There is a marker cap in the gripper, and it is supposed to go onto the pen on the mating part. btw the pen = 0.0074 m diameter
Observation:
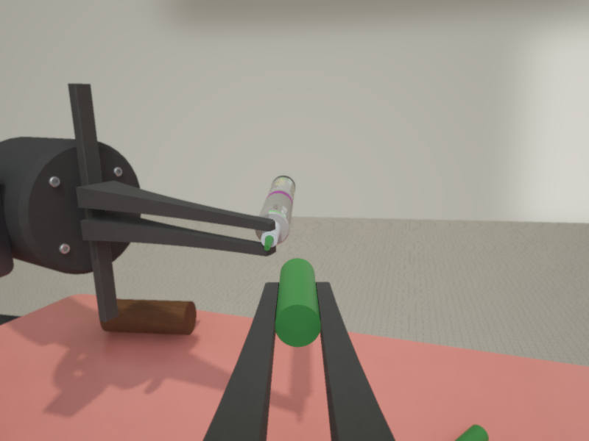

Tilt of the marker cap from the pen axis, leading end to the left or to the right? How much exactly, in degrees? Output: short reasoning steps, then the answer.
Leading end at (297, 274)
30 mm back along its center line: (297, 314)
If it were straight, that would be at (295, 318)
The difference has a component of 1.9 px to the right
At about 3.99 px/mm, that's 1.9 / 3.99 = 0.5 mm
Its back end leans asin(0.5 / 30) = 1° that way, so its leading end points to the left
So: 1 degree left
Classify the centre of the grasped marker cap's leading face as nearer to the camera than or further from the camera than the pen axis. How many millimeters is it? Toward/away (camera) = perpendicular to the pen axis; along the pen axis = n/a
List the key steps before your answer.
Leading end at (297, 274), pen at (267, 247)
Gap along the axis ≈ 26.4 mm
Pushed straight on, it lands at (298, 248)
Its miss has a component of 4.8 px nearer to the camera
Scale that way ≈ 2.54 px/mm
Offset = 4.8 / 2.54 = 1.9 mm
So: 1.9 mm nearer
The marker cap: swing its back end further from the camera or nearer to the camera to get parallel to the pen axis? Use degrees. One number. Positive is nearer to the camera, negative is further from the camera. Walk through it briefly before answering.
Leading end at (297, 274)
30 mm back along its center line: (297, 314)
If it were straight, that would be at (295, 318)
The difference has a component of 4.2 px nearer to the camera
At about 3.64 px/mm, that's 4.2 / 3.64 = 1.2 mm
Its back end leans asin(1.2 / 30) = 2° that way, so its leading end points further from the camera
So: -2
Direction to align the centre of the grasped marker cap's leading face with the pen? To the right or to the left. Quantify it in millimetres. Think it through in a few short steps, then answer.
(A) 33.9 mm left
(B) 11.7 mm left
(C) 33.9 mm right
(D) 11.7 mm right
Leading end at (297, 274), pen at (267, 247)
Gap along the axis ≈ 26.4 mm
Pushed straight on, it lands at (298, 248)
Its miss has a component of 31.2 px to the right
Scale that way ≈ 2.67 px/mm
Offset = 31.2 / 2.67 = 11.7 mm
So: B
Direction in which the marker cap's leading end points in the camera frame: [0.00, -0.22, 0.98]
